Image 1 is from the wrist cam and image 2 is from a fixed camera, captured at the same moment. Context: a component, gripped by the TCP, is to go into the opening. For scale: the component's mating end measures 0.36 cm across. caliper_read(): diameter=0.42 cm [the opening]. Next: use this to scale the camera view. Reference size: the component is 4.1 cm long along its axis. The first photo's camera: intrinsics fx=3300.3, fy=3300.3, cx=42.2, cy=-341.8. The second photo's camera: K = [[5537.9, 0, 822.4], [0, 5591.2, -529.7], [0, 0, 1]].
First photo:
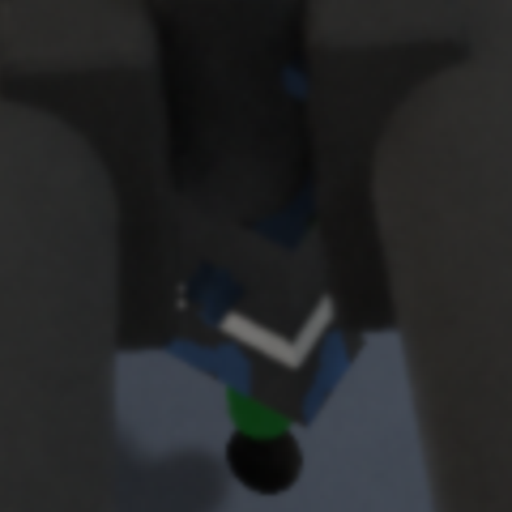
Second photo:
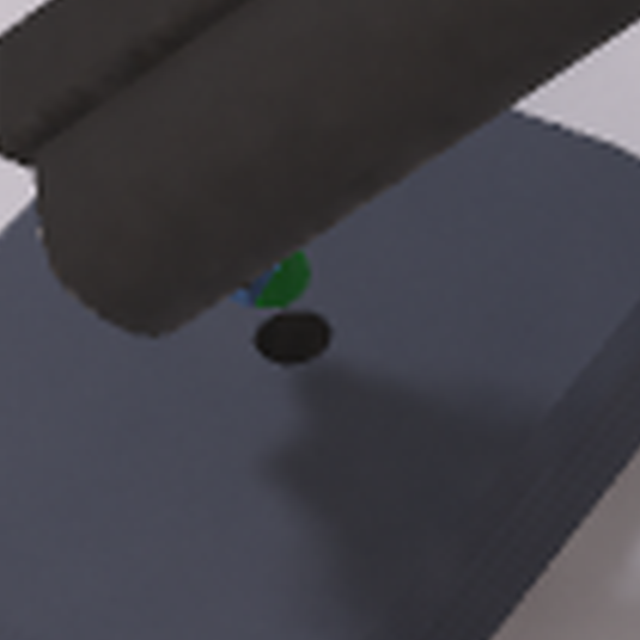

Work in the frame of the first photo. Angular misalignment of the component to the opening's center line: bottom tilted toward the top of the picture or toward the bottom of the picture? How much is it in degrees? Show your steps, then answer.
Bottom at x=263, y=408
30 mm back along its center line: x=233, y=75
If it were straight, that would be at x=428, y=152
The difference has a component of 74.9 px toward the top of the picture
At about 20.25 px/mm, that's 74.9 / 20.25 = 3.7 mm
Its rear end leans asin(3.7 / 30) = 7° that way, so its bottom points toward the bottom of the picture
=> 7° down
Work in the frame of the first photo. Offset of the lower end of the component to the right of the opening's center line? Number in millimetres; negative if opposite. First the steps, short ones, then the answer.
Bottom at x=263, y=408, opening at x=264, y=456
Gap along the axis ≈ 5.5 mm
Pushed straight in, it lands at x=238, y=447
Its miss has a component of 26.0 px left
Scale that way ≈ 18.43 px/mm
Offset = 26.0 / 18.43 = 1.4 mm
=> -1.4
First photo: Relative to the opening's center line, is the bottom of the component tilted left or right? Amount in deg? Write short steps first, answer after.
Bottom at x=263, y=408
30 mm back along its center line: x=233, y=75
If it were straight, that would be at x=428, y=152
The difference has a component of 183.3 px left
At about 21.84 px/mm, that's 183.3 / 21.84 = 8.4 mm
Its rear end leans asin(8.4 / 30) = 16° that way, so its bottom points right
=> 16° right
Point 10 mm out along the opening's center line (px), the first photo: x=312, y=384
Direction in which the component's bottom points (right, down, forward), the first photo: [0.09, 0.66, 0.74]
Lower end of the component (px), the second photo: x=276, y=279
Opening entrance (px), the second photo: x=293, y=337
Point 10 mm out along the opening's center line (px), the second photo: x=276, y=195
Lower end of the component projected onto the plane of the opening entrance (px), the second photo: x=285, y=356
